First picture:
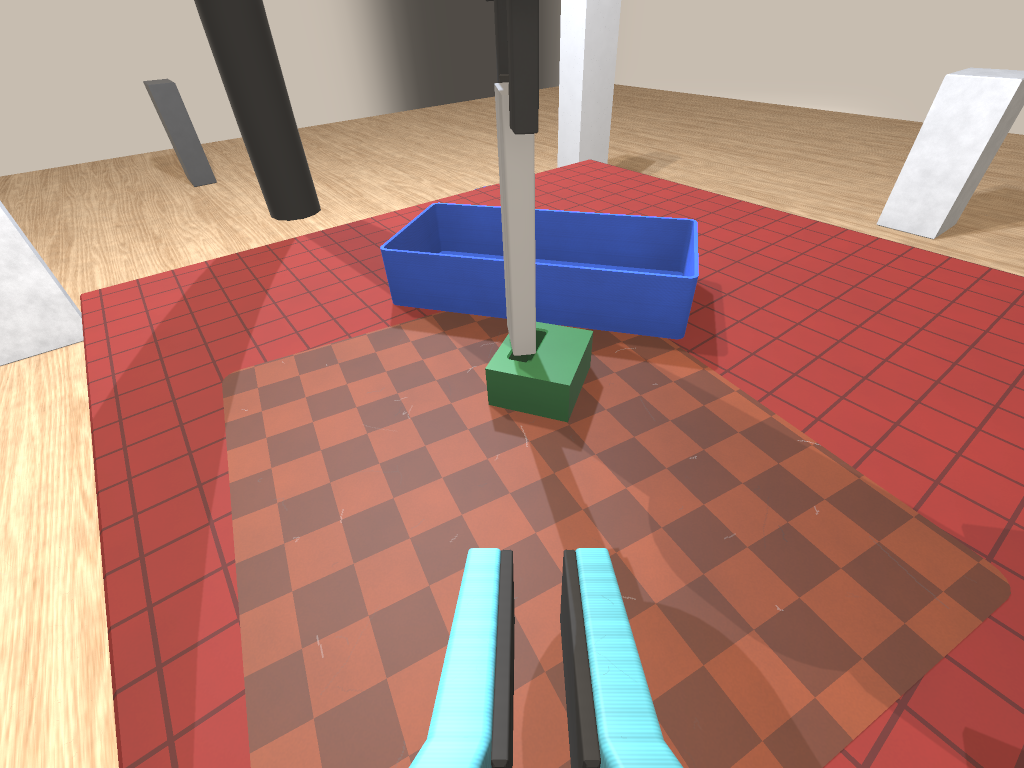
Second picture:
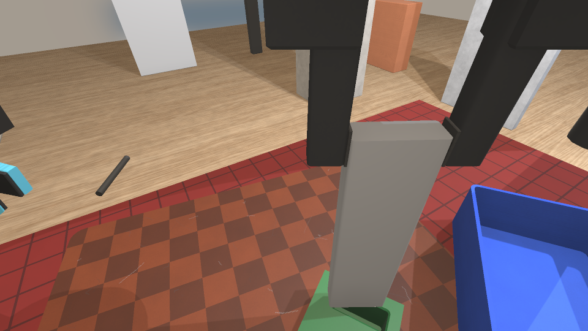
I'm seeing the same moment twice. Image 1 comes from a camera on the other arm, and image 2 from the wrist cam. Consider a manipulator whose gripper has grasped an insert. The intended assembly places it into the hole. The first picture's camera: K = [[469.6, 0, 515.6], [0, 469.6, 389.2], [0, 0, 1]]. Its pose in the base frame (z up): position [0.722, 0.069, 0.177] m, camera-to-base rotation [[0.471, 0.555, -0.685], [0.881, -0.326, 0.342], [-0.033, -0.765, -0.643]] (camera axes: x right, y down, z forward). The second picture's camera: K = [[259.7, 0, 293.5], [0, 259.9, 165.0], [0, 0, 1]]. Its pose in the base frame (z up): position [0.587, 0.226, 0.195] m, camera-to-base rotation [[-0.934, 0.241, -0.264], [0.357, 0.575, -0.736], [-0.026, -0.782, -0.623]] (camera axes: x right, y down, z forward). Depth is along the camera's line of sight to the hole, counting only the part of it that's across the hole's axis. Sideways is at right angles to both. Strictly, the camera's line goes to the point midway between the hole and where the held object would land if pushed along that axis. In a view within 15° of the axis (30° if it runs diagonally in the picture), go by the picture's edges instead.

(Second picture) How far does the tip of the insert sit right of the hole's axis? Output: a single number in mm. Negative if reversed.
-5

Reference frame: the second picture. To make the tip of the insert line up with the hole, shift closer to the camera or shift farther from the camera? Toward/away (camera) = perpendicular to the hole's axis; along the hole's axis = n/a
closer

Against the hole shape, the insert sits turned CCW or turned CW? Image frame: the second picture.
CCW

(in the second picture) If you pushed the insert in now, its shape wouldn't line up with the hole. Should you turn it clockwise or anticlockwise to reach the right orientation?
Turn it clockwise.
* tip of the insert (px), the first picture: (521, 338)
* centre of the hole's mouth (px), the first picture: (528, 343)
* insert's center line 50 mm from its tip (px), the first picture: (518, 251)
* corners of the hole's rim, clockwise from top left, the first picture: (527, 327), (547, 330), (529, 362), (507, 357)
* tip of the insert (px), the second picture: (354, 296)
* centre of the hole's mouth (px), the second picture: (359, 308)
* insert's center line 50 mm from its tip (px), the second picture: (366, 248)
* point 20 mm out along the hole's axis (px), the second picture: (364, 293)
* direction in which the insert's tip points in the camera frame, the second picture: [0.03, 0.78, 0.62]
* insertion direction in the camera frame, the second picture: [0.03, 0.78, 0.62]
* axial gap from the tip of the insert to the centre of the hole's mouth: 7 mm
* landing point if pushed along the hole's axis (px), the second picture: (353, 301)
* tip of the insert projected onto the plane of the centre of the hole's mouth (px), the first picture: (521, 347)

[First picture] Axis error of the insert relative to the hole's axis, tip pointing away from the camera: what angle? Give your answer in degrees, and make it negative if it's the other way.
0
